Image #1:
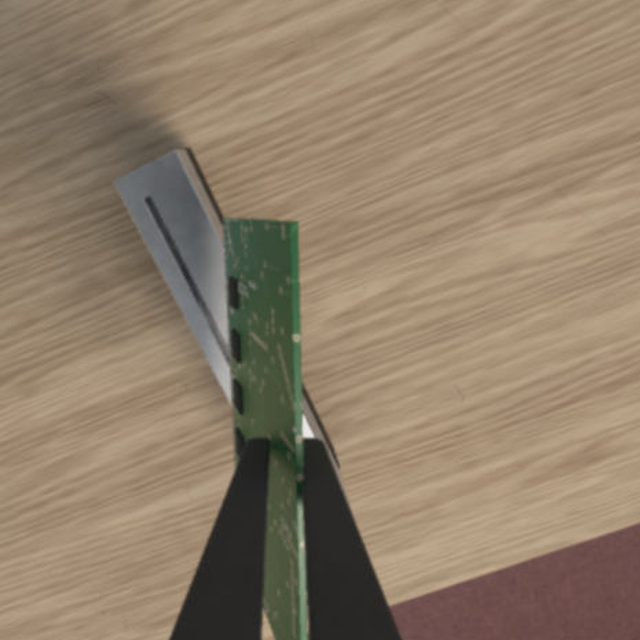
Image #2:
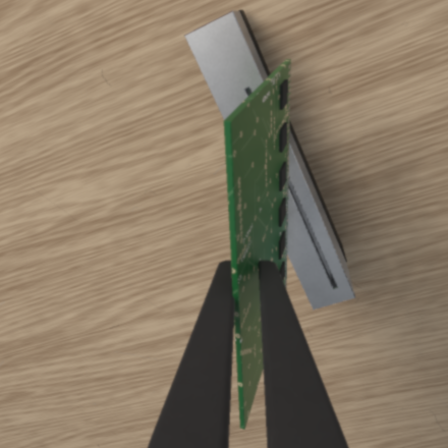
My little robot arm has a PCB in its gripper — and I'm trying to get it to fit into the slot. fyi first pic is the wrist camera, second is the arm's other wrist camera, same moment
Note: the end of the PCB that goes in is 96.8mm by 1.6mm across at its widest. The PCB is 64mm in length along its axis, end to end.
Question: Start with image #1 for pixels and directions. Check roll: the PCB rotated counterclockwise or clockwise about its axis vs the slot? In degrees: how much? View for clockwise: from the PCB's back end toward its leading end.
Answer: clockwise, 23.5°

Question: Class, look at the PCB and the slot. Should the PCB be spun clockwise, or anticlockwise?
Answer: anticlockwise

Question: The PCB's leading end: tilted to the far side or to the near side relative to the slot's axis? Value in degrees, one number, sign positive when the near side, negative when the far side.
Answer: -6.6

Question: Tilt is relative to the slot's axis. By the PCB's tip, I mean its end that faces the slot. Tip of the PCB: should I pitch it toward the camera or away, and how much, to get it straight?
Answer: Toward, 6.6°

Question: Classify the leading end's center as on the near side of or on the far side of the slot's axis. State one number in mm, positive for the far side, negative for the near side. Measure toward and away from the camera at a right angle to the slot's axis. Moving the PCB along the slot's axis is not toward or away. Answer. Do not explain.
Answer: 8

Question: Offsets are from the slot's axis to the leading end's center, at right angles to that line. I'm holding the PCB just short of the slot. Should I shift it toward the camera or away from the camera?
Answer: I should shift it toward the camera.

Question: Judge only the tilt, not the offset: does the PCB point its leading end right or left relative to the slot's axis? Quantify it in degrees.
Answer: left, 11.4°

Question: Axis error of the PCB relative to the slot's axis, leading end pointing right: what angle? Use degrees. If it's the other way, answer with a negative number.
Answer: -11.4
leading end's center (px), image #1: [233, 386]
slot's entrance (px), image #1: [220, 342]
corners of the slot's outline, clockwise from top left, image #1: [147, 206], [153, 203], [284, 460], [279, 462]
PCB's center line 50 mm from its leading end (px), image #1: [280, 458]
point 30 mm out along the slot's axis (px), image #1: [216, 380]
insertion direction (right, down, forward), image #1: [-0.02, -0.29, 0.96]
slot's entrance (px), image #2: [294, 195]
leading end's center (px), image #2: [286, 189]
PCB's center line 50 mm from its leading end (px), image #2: [250, 272]
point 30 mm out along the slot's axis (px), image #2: [297, 230]
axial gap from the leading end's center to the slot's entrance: 14 mm
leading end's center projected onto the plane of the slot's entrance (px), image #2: [286, 175]
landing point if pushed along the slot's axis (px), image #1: [233, 368]

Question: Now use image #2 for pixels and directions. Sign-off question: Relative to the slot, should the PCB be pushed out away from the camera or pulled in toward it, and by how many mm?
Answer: Out away from the camera, 9 mm

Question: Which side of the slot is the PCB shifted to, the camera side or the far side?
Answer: The camera side, 9 mm.
